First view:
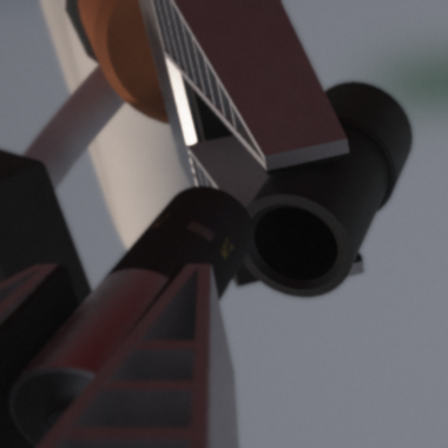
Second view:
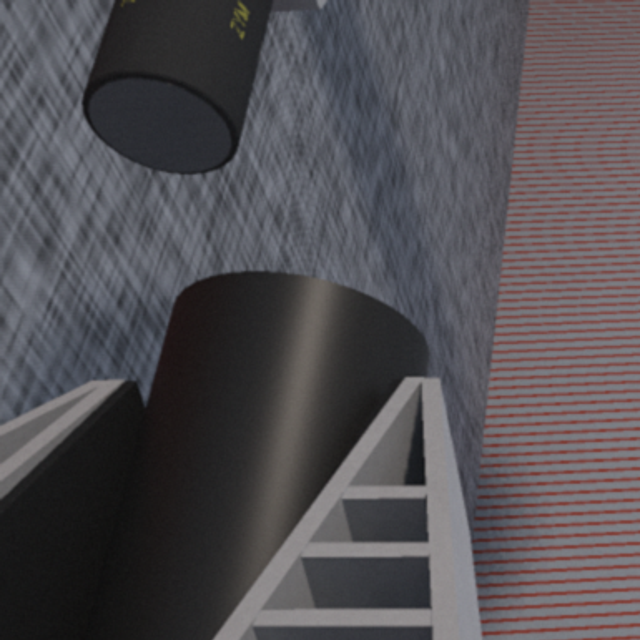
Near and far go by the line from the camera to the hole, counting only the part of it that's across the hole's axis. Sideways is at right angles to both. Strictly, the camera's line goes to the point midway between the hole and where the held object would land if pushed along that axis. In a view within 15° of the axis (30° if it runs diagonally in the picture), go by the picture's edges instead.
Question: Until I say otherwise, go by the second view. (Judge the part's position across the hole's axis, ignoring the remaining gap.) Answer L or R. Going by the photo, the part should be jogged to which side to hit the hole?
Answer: R

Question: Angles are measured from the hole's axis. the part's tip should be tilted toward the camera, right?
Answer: no
